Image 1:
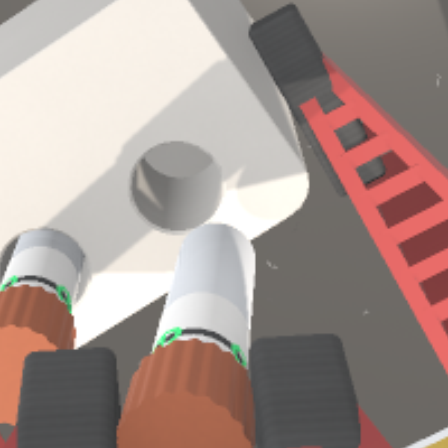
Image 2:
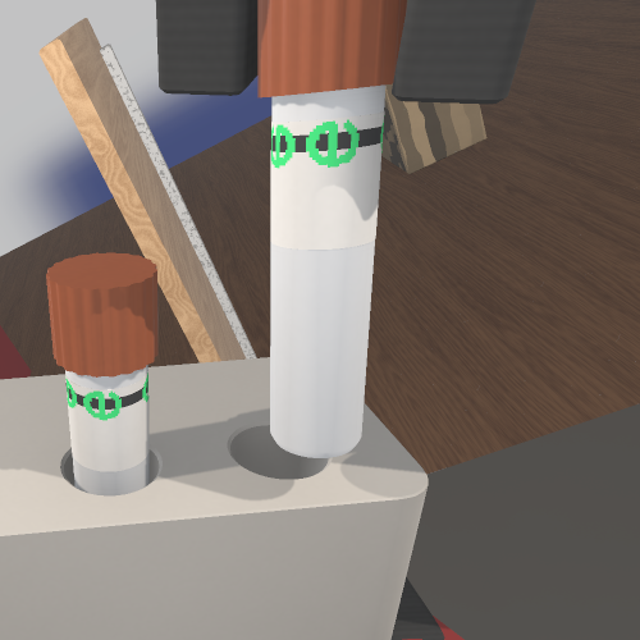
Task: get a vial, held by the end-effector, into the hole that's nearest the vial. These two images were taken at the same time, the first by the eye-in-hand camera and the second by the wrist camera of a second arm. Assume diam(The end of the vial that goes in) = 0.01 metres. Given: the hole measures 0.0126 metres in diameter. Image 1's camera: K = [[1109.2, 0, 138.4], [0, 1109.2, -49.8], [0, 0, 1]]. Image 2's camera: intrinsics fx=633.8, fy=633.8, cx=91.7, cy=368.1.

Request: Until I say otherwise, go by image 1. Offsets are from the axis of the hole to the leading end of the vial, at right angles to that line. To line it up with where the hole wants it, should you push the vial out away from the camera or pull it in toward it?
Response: Pull in

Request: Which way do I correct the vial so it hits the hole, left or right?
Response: left

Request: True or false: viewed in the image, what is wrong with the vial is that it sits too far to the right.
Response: True

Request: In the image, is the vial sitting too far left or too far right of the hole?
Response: Right

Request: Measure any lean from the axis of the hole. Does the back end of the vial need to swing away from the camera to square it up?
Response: Yes

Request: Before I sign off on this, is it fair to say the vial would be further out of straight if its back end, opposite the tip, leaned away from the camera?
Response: No

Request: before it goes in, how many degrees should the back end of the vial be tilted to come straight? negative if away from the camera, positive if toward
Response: -3.1°

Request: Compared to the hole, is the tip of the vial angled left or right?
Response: Right.

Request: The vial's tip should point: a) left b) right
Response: a

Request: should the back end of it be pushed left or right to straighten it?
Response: right
